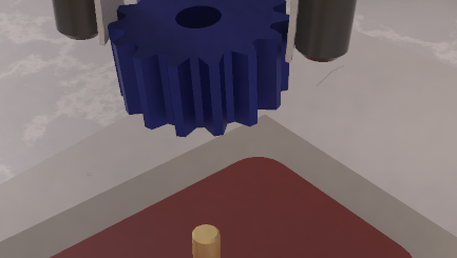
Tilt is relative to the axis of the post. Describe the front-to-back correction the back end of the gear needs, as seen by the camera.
Leaning away from the camera
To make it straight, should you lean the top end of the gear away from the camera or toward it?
away
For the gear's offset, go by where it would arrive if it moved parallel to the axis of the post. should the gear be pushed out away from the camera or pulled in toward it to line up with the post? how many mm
pushed out away from the camera, 0.7 mm
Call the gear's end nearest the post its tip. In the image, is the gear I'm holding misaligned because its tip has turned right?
Yes
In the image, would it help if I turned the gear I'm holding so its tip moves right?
No
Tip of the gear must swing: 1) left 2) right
1
